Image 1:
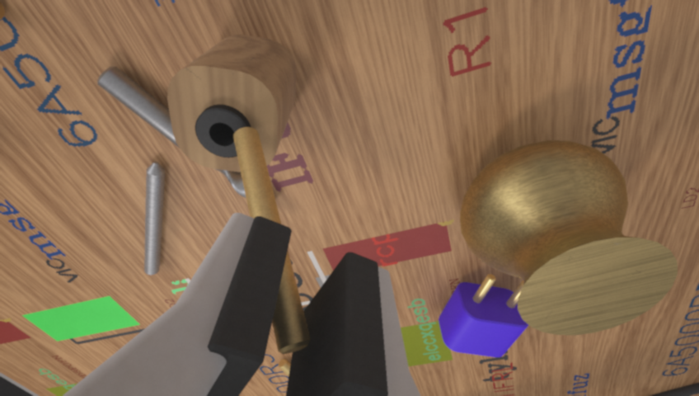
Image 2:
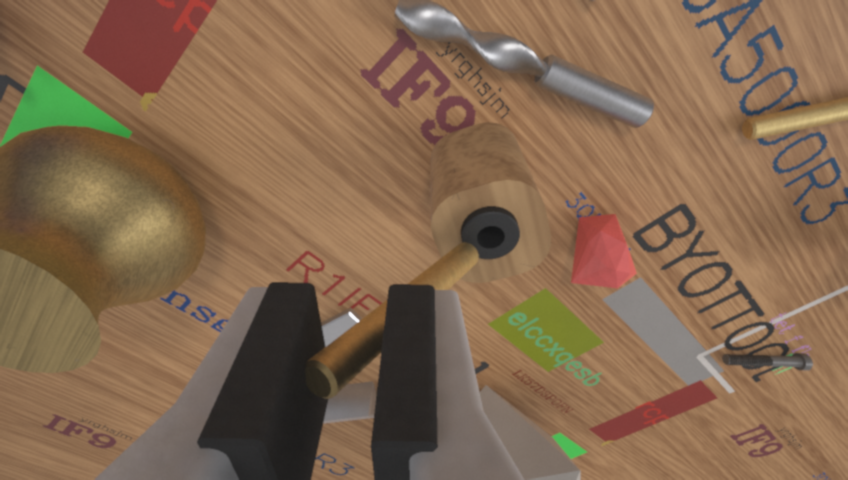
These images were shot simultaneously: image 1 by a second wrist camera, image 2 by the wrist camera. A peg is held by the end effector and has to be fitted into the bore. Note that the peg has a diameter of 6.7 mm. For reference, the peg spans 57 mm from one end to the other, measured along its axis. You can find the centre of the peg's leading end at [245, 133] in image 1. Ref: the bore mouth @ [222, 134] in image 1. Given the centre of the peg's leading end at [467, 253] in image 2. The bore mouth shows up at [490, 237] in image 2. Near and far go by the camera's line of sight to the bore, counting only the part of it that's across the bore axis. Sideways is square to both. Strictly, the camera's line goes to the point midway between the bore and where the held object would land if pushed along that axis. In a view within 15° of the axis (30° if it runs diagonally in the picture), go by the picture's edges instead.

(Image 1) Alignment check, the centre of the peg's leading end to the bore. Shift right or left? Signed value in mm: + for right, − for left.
-5.0

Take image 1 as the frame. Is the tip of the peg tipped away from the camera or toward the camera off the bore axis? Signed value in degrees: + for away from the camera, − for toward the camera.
-9

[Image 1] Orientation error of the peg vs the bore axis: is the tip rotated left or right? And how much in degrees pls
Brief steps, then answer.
Tip at [245, 133]
50 mm back along its center line: [287, 315]
If it were straight, that would be at [165, 272]
The difference has a component of 137.7 px right
At about 5.45 px/mm, that's 137.7 / 5.45 = 25.3 mm
Its tail end leans asin(25.3 / 50) = 30° that way, so its tip points left
Final answer: 30° left

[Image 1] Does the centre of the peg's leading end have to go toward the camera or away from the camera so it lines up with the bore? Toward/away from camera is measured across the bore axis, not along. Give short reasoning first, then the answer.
Image 1: tip at [245, 133], bore at [222, 134]
Image 2: tip at [467, 253], bore at [490, 237]
Let g be the gap along the axis, d the offset away from image 1's camera, and s the offset to the right in image 1
s ≈ 5.0 mm
In image 1 it looks -3.7 mm out along the axis: 0.53 g + 0.85 d - 0.04 s = -3.7
In image 2 it looks 3.0 mm out along the axis: 0.59 g - 0.73 d - 0.35 s = 3.0
Solving: g = 1.7 mm, d = -5.2 mm
Final answer: Away

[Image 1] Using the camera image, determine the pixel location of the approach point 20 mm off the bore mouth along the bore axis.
[195, 172]

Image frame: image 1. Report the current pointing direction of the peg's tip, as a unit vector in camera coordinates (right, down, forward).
[-0.31, -0.84, 0.45]

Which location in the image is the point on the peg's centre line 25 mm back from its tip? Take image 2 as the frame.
[420, 293]

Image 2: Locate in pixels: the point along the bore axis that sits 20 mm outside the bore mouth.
[501, 290]

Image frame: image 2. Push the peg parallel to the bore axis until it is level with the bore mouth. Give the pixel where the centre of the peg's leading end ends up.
[466, 250]

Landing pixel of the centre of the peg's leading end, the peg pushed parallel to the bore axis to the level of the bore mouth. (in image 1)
[247, 131]
